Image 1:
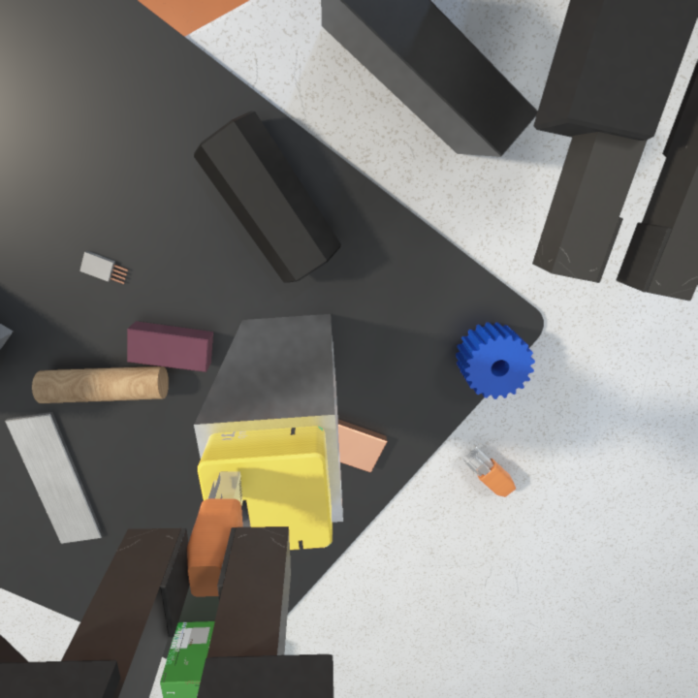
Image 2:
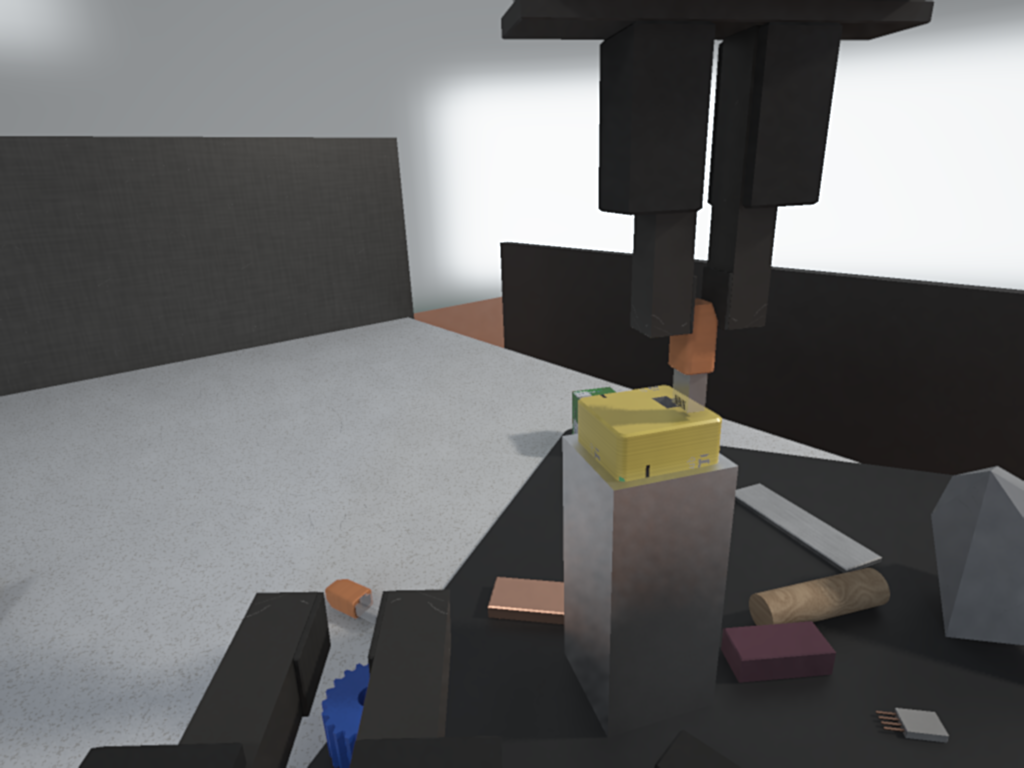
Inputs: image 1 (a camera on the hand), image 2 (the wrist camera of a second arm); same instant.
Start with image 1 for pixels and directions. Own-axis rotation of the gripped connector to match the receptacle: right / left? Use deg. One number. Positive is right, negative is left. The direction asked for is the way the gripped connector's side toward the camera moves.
-4.1
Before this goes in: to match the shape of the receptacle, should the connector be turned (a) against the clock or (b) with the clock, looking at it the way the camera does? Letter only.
a
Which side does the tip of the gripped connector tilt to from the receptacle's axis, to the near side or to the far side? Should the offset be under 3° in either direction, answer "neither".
neither
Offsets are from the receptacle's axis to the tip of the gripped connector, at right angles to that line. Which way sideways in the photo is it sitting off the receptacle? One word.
left
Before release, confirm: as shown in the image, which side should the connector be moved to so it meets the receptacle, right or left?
Right
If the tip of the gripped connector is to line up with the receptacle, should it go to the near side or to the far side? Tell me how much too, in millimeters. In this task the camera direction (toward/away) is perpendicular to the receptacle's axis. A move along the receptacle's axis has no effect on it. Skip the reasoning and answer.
14 mm to the far side
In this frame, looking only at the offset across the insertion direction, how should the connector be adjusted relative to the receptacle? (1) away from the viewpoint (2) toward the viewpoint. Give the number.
1
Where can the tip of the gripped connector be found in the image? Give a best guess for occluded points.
[231, 485]
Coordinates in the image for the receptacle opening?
[238, 514]
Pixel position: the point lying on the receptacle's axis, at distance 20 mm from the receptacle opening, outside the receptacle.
[228, 558]
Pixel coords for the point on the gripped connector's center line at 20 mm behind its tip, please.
[220, 528]
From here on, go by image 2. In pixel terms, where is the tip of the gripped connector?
[687, 406]
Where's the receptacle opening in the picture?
[666, 402]
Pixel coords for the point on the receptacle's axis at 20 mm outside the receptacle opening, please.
[669, 353]
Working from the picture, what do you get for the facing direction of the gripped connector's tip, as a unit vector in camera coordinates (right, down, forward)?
[0.04, 0.94, 0.34]
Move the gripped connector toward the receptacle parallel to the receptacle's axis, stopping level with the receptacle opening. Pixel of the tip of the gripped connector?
[687, 415]
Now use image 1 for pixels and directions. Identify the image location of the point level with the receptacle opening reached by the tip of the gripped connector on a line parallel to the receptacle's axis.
[233, 479]
